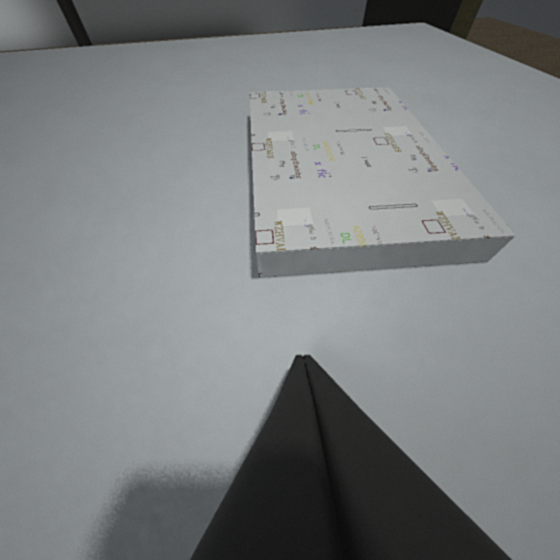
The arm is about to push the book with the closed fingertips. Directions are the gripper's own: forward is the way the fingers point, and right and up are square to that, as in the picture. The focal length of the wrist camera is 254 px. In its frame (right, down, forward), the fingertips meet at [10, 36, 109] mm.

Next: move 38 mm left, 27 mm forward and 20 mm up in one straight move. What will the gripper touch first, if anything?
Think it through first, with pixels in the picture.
Path of the gripper's tip: [302, 363] to [222, 297]
Height above the table: 12 mm to 12 mm
Nothing is in the way.
Answer: Nothing

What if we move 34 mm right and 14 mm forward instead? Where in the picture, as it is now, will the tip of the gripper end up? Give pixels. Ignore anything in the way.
[370, 343]
